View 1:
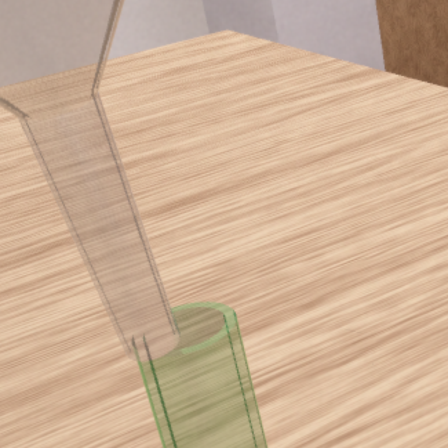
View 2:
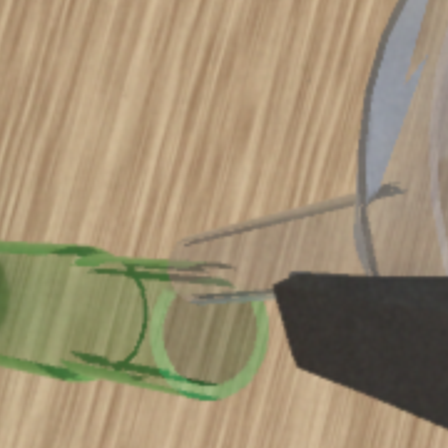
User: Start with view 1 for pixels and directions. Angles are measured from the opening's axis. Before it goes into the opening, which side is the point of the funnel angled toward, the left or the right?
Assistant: It's angled toward the right.
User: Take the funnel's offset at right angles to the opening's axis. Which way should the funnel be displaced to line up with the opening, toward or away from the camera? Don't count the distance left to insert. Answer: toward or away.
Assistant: away
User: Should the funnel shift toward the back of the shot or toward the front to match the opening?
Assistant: Toward the back
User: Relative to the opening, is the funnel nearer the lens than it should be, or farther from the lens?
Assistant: Nearer
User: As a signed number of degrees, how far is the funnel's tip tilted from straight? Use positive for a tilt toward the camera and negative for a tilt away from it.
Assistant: -6°
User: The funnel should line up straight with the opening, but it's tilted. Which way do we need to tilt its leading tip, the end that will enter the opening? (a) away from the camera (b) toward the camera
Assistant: b
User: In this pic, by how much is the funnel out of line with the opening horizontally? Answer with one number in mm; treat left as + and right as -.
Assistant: +6.3 mm
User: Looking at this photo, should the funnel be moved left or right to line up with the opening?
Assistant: It should be moved right.
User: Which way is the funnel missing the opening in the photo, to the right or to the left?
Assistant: It's missing it to the left.
